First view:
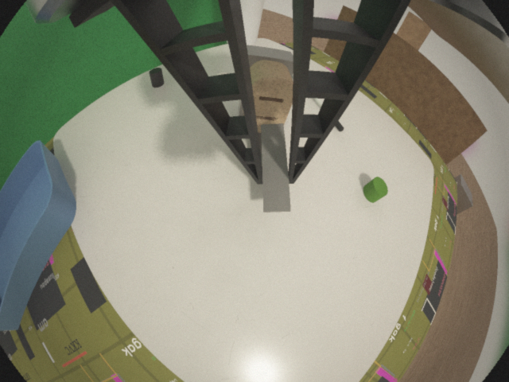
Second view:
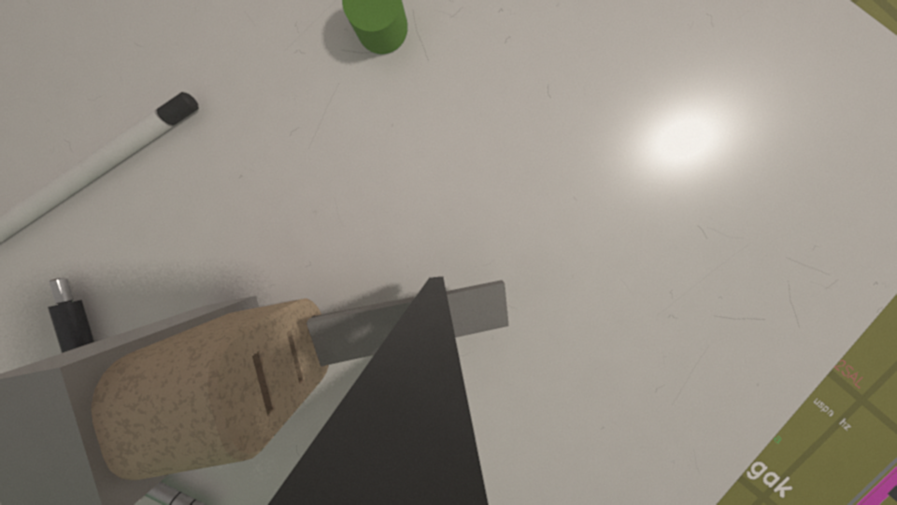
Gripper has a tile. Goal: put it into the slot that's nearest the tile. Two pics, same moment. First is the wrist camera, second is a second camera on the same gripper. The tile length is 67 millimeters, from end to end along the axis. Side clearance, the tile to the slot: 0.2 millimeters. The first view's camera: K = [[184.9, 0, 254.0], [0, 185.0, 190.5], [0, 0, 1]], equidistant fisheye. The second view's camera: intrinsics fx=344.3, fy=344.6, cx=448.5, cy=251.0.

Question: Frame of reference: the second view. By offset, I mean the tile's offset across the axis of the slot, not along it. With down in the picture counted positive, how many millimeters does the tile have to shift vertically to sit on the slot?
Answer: 3.2 mm
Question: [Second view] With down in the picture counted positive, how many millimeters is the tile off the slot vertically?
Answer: -3.2 mm
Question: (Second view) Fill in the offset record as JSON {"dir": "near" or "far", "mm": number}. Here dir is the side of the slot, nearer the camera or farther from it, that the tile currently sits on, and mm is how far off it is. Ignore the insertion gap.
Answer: {"dir": "near", "mm": 2.0}
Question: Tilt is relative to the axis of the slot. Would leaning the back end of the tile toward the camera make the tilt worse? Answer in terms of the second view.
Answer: No
